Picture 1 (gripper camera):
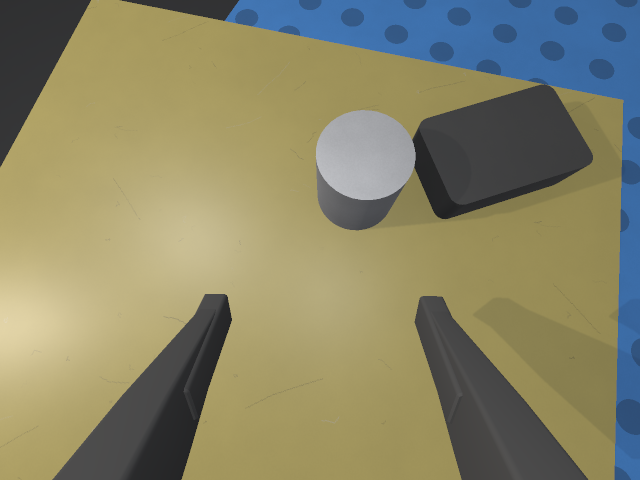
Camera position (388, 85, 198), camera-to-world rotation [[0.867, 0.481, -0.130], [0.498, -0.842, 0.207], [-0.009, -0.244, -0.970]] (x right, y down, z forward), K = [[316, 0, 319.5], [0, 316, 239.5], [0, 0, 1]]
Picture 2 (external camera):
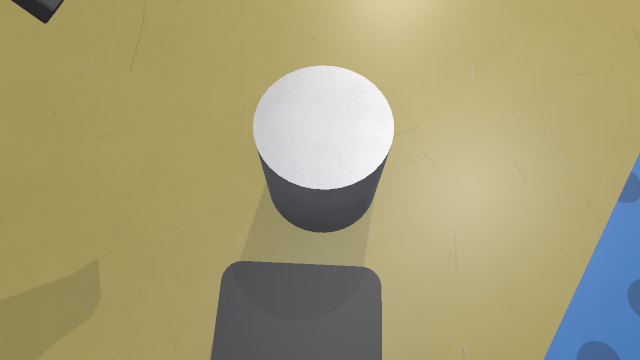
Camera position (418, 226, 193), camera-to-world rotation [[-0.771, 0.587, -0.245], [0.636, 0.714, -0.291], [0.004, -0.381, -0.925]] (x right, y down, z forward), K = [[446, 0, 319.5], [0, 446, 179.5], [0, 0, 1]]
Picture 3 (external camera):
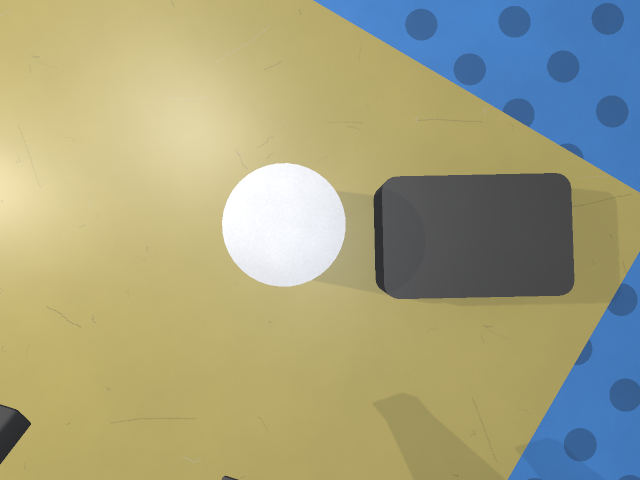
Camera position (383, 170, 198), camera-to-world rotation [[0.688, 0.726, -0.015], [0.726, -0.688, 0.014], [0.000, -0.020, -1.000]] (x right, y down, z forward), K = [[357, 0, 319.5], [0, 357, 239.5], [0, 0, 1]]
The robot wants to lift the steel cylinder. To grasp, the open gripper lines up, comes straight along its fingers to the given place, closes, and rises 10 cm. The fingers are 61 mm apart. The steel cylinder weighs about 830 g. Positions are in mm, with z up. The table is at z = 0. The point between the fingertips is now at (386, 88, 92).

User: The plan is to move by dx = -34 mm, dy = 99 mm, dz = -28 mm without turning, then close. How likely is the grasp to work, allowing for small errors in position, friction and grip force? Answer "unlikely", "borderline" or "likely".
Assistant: unlikely

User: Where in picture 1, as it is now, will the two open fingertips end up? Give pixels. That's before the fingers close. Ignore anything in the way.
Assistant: (300, 96) and (425, 97)

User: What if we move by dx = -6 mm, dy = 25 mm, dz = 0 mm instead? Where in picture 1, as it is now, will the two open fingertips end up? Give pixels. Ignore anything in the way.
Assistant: (255, 236) and (431, 237)

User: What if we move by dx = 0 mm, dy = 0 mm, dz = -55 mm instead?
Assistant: (261, 311) and (384, 313)

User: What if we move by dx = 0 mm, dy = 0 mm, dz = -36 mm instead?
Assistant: (253, 310) and (393, 312)
